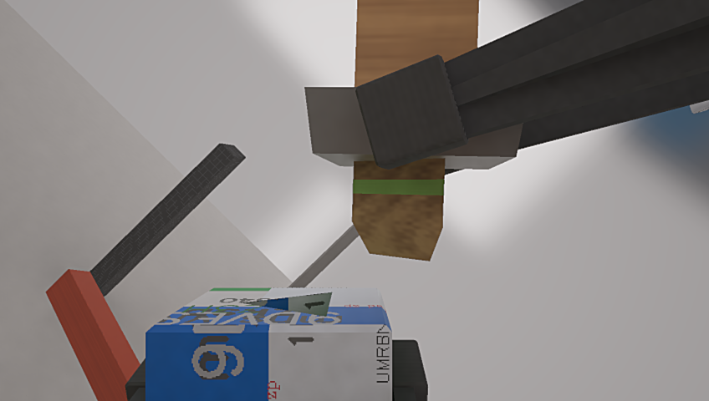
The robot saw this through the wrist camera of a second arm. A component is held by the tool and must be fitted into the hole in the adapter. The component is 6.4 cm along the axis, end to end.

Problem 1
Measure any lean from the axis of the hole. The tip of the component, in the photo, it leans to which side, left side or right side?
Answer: left
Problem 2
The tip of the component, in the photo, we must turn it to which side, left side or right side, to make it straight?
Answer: right
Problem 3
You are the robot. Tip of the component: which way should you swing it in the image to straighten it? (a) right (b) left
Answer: a
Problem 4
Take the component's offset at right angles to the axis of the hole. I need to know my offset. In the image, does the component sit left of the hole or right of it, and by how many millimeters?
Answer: Right of it, 25.2 mm
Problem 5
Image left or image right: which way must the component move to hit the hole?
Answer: Image left
